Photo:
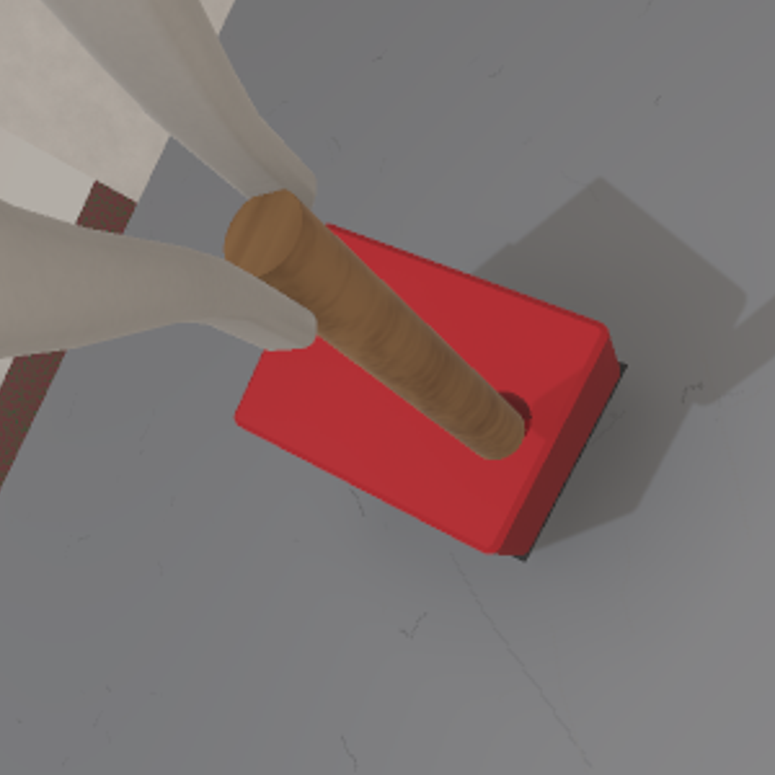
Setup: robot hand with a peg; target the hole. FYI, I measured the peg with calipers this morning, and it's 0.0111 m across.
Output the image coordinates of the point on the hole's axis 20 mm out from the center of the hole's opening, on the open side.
(480, 402)
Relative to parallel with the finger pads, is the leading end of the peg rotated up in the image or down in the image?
down
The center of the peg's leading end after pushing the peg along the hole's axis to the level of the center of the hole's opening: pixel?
(507, 440)
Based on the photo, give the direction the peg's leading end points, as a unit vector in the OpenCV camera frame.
[0.54, 0.22, 0.81]
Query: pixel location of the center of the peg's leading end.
(496, 432)
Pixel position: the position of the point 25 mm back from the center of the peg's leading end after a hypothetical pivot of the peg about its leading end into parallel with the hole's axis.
(466, 410)
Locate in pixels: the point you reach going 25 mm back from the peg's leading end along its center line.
(446, 390)
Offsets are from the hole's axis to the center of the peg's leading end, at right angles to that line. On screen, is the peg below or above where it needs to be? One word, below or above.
below
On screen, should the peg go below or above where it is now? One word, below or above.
above
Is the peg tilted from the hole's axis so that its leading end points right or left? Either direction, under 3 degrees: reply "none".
right
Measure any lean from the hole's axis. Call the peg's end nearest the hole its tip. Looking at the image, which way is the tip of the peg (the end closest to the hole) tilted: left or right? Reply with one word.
right
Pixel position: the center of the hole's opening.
(501, 420)
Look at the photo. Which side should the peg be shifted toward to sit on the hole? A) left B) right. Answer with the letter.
A
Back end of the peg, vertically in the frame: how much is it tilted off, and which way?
9°, up
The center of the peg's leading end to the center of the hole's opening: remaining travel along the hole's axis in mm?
Unclear when looking along the axis: probably 6 to 24 mm. A look from the side would help.
